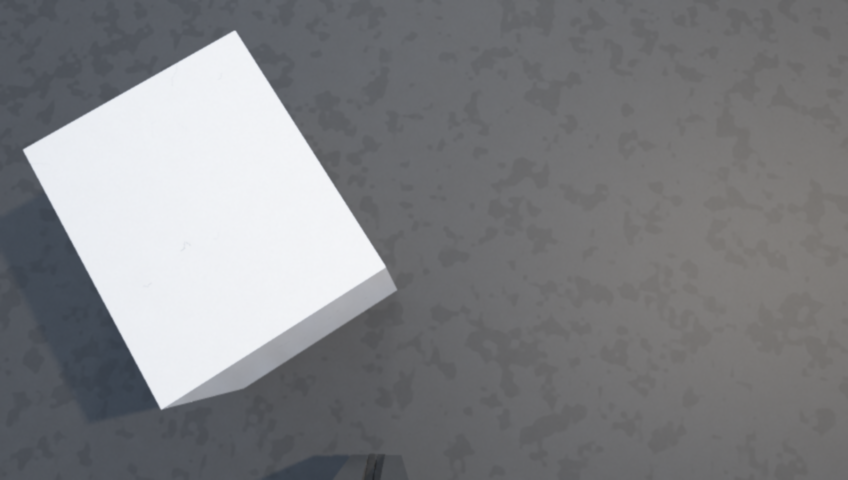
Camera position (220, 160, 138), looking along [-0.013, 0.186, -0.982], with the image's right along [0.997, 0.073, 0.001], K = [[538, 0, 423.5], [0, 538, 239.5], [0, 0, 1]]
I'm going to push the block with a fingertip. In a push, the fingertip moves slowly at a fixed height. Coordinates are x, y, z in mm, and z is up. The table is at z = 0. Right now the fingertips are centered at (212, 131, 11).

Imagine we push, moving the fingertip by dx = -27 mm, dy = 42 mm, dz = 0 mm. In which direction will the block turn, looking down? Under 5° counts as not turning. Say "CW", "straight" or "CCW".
straight
